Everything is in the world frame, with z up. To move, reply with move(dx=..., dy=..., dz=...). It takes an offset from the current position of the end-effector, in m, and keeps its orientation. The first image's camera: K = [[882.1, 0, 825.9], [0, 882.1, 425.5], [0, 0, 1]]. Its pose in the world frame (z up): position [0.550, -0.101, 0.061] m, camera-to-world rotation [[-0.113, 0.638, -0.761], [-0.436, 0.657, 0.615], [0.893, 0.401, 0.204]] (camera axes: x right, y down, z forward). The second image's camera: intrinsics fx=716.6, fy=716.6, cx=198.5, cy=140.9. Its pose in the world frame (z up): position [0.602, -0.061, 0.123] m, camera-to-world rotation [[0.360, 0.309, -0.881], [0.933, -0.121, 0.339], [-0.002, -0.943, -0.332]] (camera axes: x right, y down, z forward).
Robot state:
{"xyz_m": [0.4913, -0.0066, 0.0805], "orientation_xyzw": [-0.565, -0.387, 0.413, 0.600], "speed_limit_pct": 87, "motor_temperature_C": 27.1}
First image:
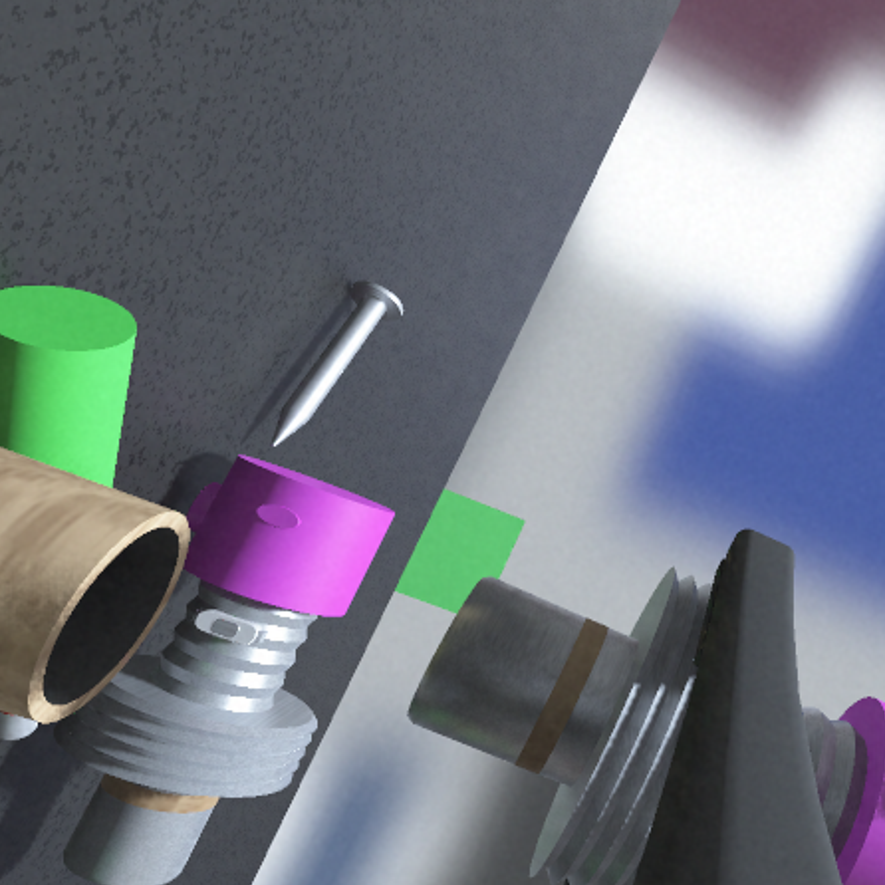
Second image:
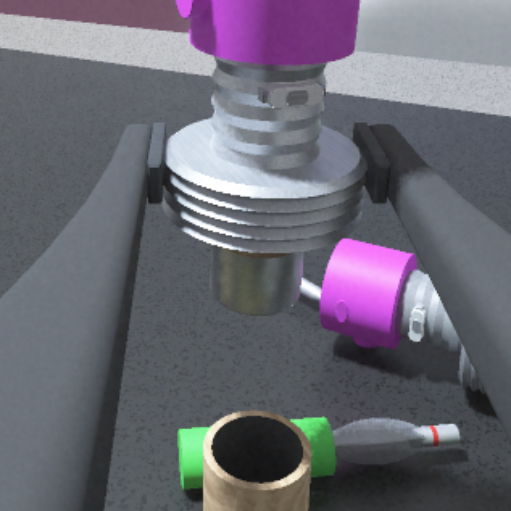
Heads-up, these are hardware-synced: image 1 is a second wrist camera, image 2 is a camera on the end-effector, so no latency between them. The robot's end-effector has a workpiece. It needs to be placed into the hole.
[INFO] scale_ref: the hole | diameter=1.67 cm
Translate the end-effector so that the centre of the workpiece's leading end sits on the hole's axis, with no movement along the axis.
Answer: move(dx=0.0099, dy=-0.0035, dz=0.0000)
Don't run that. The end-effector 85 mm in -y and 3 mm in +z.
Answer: move(dx=0.0000, dy=-0.0850, dz=0.0030)
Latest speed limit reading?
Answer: 87%
